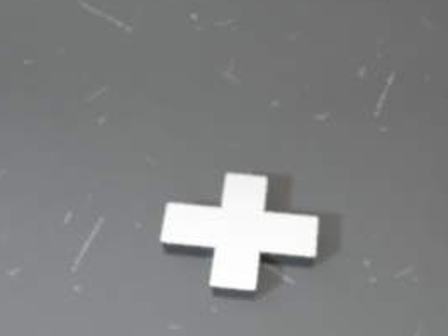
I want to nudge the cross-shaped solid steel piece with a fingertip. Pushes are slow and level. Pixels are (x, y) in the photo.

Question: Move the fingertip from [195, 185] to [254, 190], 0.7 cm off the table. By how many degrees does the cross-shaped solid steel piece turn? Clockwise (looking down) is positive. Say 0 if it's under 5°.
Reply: 28

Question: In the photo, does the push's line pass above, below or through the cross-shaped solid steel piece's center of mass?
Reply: Above it

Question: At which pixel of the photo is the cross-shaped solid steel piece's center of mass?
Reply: [240, 236]

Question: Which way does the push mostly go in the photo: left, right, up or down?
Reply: right
